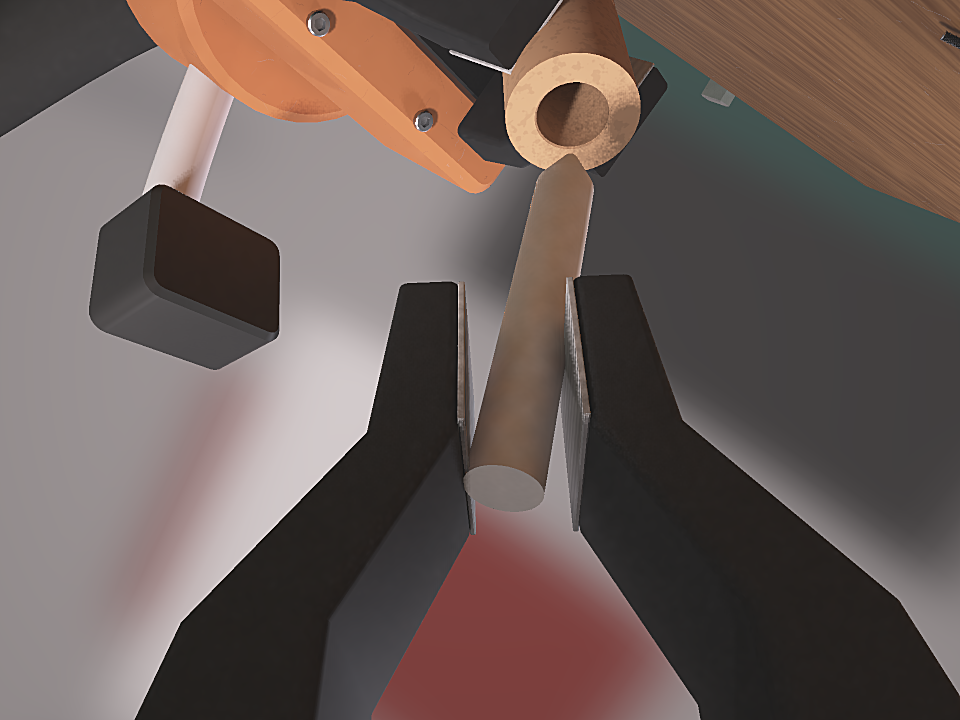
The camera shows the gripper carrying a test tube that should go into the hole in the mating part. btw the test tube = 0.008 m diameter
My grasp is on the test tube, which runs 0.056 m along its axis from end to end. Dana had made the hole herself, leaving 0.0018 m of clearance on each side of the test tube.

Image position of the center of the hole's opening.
(572, 116)
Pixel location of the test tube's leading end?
(570, 159)
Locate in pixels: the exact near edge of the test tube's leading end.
(569, 153)
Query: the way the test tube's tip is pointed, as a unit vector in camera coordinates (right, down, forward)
[0.19, -0.73, 0.66]
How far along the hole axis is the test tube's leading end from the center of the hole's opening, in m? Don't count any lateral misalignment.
0.0160 m
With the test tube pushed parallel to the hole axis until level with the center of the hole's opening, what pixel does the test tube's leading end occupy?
(561, 99)
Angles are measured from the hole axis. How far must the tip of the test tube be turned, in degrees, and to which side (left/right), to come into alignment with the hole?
11 degrees, left
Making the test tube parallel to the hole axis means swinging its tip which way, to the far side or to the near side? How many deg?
3 degrees to the near side
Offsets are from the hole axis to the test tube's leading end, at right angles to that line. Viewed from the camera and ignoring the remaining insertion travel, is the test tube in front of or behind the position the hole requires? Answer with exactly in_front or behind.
in_front
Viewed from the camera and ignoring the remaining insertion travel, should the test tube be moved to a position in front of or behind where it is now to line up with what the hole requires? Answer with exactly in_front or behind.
behind
